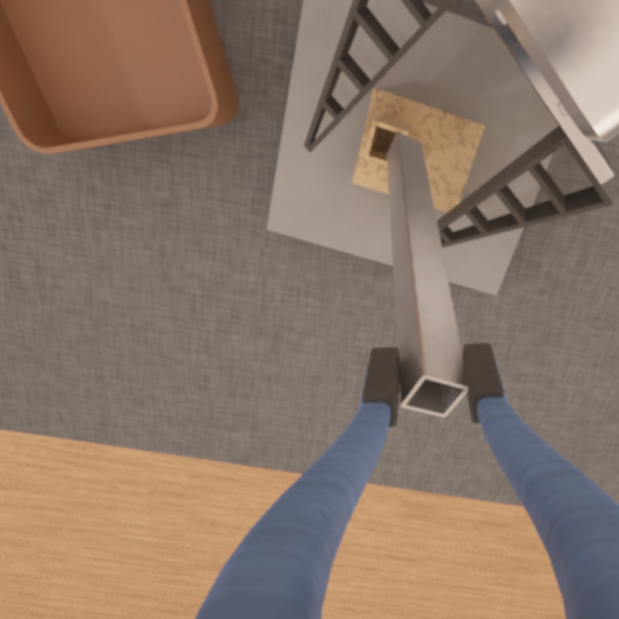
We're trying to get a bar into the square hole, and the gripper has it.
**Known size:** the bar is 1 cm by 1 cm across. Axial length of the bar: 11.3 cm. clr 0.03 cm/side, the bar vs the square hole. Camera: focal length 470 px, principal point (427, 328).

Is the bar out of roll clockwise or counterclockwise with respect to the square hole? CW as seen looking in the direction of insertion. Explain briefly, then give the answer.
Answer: Across its tip, its midline runs from (391, 143) to (416, 155)
Matched to the square hole, that would run from (390, 145) to (417, 153)
So it's rolled about 9° clockwise
Final answer: clockwise
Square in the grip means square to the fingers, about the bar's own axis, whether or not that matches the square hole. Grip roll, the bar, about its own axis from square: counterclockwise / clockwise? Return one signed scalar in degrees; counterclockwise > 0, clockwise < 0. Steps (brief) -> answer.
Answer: Across its tip, its midline runs from (391, 143) to (416, 155)
Square in the fingers, that would run from (390, 150) to (417, 148)
So it's rolled about 29° clockwise
Final answer: -29
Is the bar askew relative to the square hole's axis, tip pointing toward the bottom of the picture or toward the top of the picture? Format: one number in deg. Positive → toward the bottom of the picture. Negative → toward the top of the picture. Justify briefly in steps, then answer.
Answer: Tip at (404, 149)
50 mm back along its center line: (413, 222)
If it were straight, that would be at (398, 168)
The difference has a component of 55.3 px toward the bottom of the picture
At about 3.69 px/mm, that's 55.3 / 3.69 = 15.0 mm
Its back end leans asin(15.0 / 50) = 17° that way, so its tip points toward the top of the picture
Final answer: -17
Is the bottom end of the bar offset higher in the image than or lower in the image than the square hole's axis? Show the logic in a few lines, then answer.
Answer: Tip at (404, 149), square hole at (386, 145)
Gap along the axis ≈ 2.2 mm
Pushed straight in, it lands at (404, 149)
Its miss has a component of 3.7 px toward the bottom of the picture
Scale that way ≈ 2.92 px/mm
Offset = 3.7 / 2.92 = 1.3 mm
Final answer: lower
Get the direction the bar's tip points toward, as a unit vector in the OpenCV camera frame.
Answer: [-0.09, -0.69, 0.72]
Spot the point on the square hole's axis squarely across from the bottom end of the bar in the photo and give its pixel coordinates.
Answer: (385, 145)
